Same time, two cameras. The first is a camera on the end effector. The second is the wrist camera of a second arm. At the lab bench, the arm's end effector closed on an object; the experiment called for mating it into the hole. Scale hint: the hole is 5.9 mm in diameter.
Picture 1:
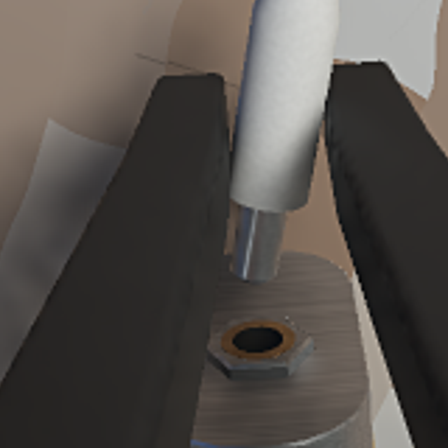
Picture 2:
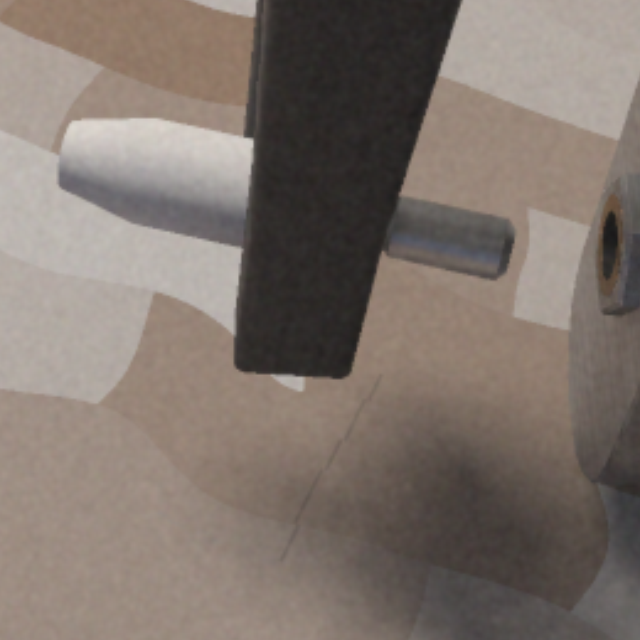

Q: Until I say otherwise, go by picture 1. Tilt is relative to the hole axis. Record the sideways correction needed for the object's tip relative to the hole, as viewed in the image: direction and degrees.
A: Right, 12.4°
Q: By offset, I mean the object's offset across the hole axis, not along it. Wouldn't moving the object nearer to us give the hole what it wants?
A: Yes
